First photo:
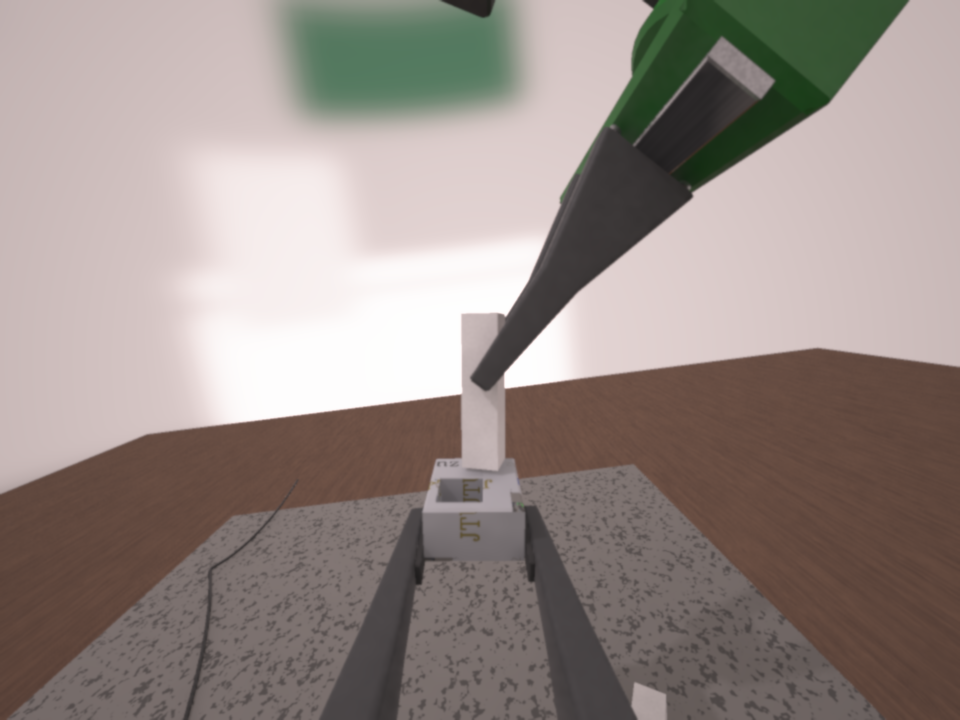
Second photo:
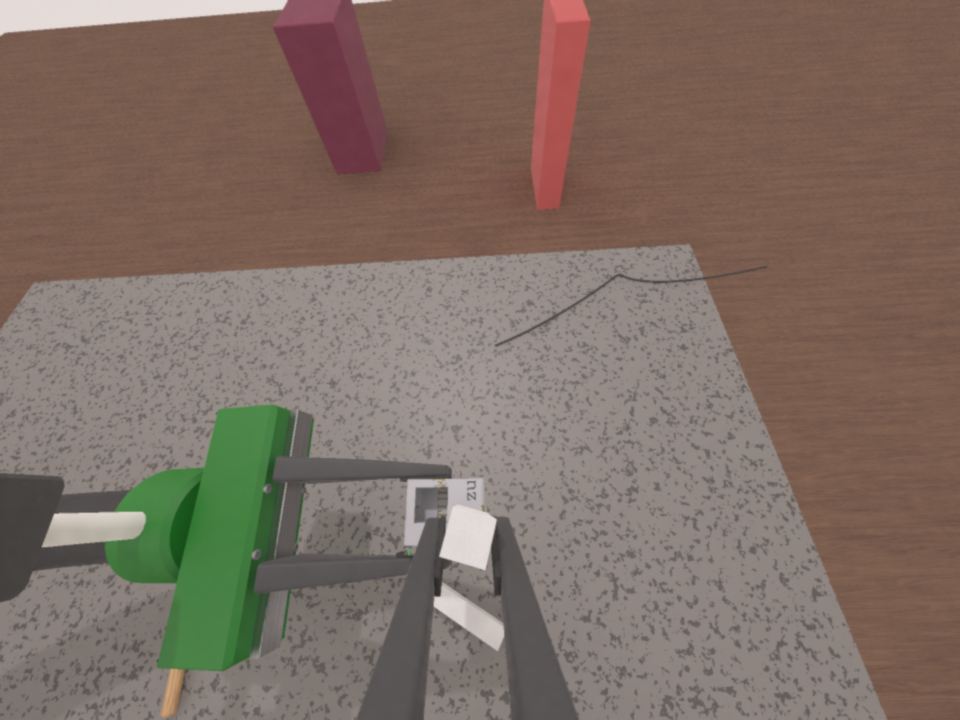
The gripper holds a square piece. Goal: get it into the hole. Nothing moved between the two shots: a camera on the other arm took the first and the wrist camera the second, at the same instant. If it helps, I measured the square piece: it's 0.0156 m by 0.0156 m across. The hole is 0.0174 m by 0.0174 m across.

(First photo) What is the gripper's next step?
Tilt the square piece's tail end 6° closer to the camera, pivoting on its tip. Twist it 15° counterclockwise, as seen from its tail end. Move the square piece 10.0 mm left and 19.5 mm closer to the camera. Then slide it straight in.

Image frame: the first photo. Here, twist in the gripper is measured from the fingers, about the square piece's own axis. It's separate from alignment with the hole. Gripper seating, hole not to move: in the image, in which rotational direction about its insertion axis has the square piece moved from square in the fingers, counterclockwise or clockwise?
Clockwise

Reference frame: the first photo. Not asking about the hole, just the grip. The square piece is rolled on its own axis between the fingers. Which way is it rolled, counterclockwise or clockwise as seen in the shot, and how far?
Clockwise, 15°

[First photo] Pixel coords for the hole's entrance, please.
[460, 489]

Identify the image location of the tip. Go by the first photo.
[484, 462]

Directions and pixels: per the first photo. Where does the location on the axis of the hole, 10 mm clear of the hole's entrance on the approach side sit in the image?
[460, 465]

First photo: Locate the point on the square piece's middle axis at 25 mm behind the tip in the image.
[484, 407]

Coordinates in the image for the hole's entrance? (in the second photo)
[431, 504]

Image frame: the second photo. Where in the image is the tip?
[468, 524]

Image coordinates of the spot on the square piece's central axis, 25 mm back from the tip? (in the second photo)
[468, 528]

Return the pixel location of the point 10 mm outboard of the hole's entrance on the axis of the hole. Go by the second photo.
[427, 505]

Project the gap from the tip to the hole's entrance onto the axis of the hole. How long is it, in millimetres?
1.3 mm

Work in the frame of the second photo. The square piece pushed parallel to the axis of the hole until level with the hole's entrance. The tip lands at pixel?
[468, 524]

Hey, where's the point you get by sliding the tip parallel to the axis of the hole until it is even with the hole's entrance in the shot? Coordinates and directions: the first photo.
[484, 465]
